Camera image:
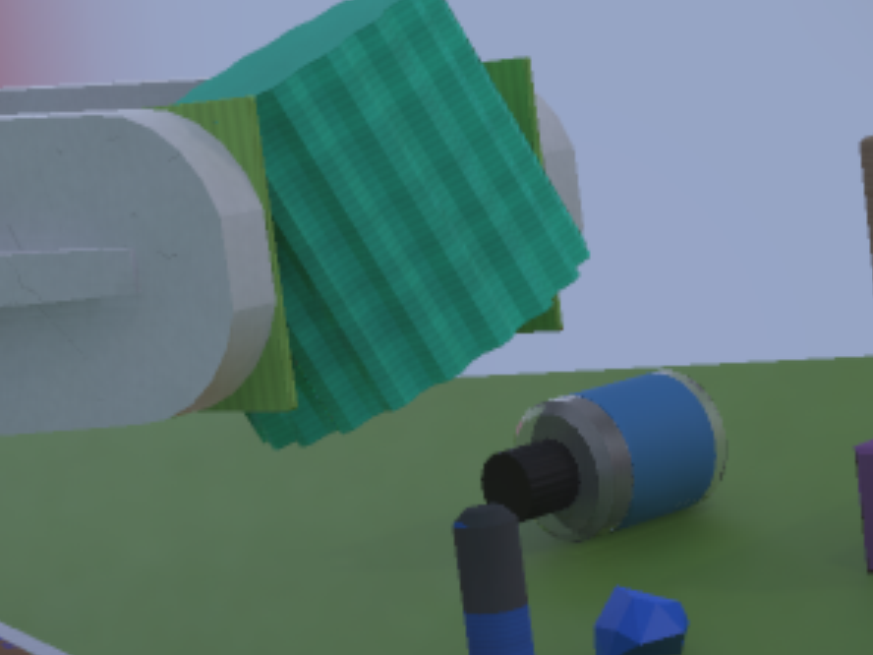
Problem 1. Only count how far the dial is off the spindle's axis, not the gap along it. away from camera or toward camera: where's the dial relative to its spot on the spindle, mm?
toward camera, 16.8 mm
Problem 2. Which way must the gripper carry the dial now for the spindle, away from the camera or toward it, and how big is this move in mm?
Away from the camera, 16.8 mm.
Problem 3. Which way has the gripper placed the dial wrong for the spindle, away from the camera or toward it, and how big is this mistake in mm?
Toward the camera, 16.8 mm.
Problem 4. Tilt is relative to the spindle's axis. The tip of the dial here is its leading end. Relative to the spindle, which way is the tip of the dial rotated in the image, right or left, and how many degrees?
Right, 23 degrees
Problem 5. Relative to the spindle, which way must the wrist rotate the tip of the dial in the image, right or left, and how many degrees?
Left, 23 degrees
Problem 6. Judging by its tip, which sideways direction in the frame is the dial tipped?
Right
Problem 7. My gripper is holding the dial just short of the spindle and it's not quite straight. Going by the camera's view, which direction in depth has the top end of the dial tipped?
Toward the camera
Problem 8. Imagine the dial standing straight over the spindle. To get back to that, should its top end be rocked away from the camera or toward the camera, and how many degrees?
Away from the camera, 8 degrees.
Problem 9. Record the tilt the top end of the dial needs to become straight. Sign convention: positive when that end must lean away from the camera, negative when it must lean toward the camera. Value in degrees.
8°
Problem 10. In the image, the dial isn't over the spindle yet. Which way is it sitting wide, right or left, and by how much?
Left, 2.8 mm
